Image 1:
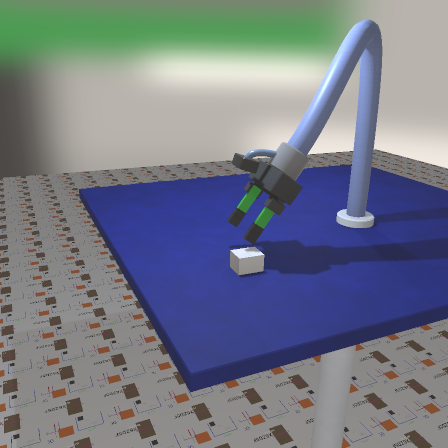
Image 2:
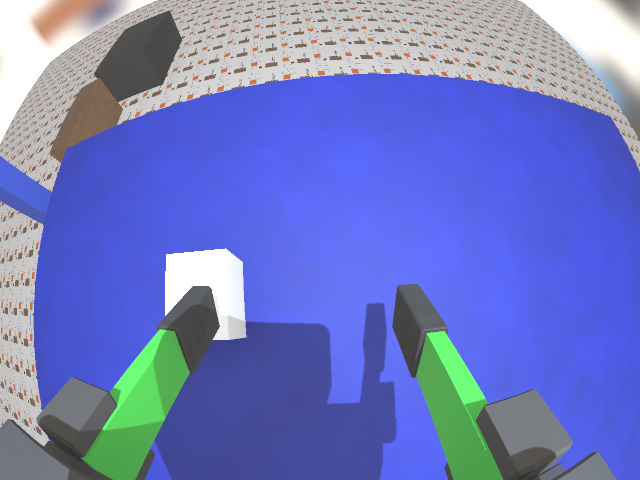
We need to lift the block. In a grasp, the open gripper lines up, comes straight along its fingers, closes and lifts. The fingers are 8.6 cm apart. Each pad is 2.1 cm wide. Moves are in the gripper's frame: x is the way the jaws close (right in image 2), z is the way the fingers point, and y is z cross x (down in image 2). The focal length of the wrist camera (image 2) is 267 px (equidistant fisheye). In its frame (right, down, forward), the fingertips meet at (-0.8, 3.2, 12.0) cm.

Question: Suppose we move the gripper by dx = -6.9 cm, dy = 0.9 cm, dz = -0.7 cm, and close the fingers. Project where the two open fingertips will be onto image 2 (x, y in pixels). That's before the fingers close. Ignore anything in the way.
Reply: (113, 318) and (247, 333)

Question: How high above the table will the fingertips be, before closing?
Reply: 5.1 cm

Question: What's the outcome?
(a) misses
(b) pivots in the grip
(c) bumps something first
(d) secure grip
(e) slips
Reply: a
